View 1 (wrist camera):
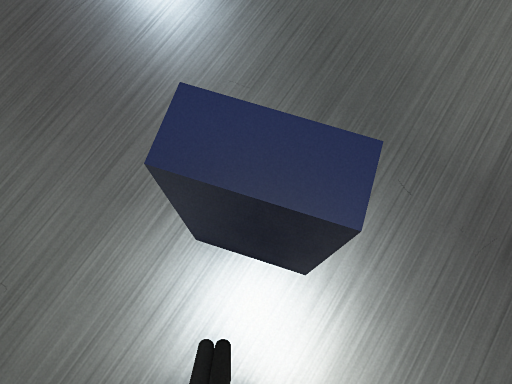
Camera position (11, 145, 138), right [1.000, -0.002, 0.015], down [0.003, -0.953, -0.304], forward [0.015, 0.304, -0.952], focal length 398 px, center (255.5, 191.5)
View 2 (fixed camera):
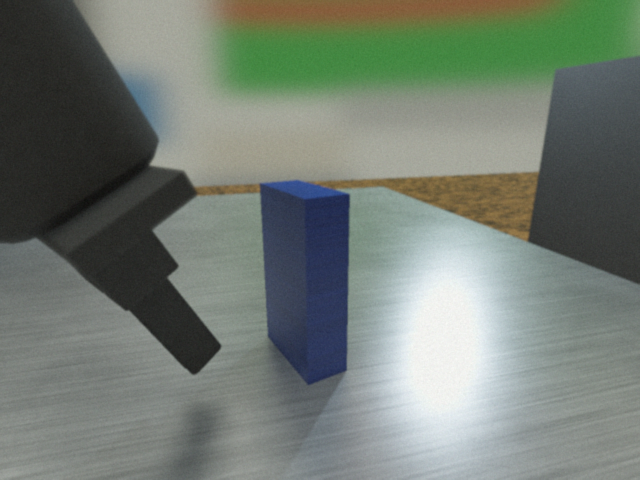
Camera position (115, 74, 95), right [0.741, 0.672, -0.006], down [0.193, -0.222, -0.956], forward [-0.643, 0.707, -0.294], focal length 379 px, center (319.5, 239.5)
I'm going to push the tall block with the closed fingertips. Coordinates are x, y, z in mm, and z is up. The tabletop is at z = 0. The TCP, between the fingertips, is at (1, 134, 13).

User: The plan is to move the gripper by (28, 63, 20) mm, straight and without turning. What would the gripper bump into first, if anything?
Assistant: The tall block
